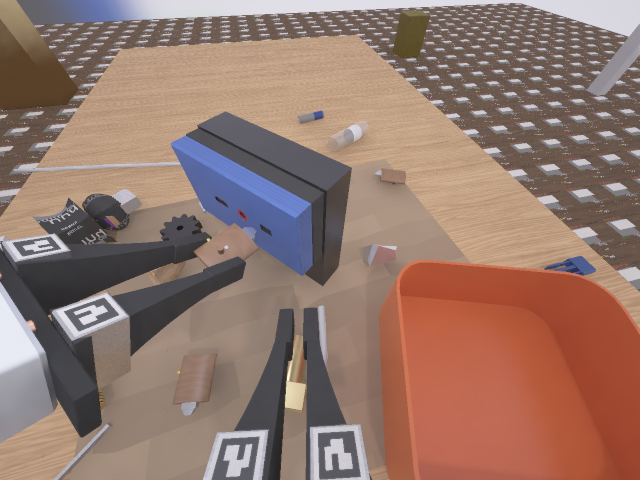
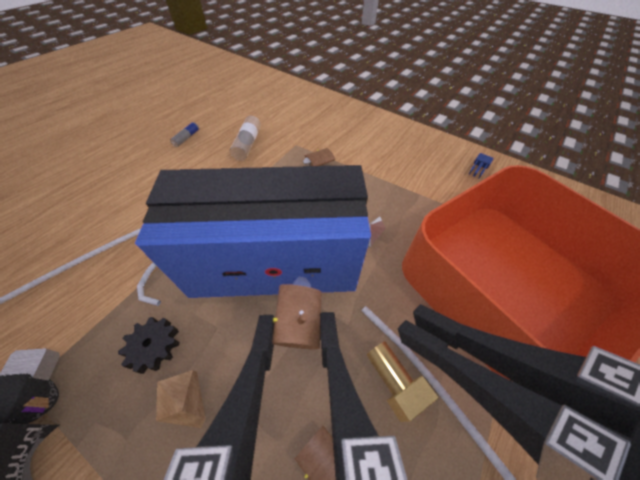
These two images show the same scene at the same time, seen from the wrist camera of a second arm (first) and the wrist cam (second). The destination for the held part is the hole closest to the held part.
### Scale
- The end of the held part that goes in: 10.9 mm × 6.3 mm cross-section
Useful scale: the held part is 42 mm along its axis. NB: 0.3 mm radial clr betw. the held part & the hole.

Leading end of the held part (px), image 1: (254, 229)
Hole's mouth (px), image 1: (265, 230)
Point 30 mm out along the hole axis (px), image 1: (235, 256)
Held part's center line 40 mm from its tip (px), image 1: (209, 263)
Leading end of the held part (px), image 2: (301, 277)
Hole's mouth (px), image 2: (312, 270)
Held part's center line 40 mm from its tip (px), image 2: (296, 341)
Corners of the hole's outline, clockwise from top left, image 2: (303, 268), (321, 267), (321, 272), (303, 273)
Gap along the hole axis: 5.0 mm
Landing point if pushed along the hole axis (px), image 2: (301, 271)
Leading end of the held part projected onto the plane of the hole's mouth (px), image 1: (259, 225)
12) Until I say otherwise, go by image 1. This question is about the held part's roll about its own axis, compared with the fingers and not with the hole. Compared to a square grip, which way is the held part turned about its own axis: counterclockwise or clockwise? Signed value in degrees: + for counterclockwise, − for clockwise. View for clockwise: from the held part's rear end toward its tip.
-19
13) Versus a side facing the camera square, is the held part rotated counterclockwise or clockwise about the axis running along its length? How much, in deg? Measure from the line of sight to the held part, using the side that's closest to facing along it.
Unclear from this view: somewhere between 6 degrees clockwise and 27 degrees counterclockwise. I'd look again from closer, or from another side.
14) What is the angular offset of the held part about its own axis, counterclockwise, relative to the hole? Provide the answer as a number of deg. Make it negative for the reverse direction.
-19
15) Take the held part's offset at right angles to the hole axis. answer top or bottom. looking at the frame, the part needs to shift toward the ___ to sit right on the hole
bottom
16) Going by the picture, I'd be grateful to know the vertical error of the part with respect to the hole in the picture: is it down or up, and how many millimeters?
Up, 5.6 mm
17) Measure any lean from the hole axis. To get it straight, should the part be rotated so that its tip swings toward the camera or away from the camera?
Away from the camera
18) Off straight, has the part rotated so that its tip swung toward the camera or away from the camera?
Toward the camera
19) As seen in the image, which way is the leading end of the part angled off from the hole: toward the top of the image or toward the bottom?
bottom
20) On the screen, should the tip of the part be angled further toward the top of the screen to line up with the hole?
Yes
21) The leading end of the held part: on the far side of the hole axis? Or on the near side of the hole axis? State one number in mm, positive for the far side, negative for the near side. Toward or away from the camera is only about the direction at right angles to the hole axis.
+4.2
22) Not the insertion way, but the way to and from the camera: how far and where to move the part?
4.2 mm closer to the camera
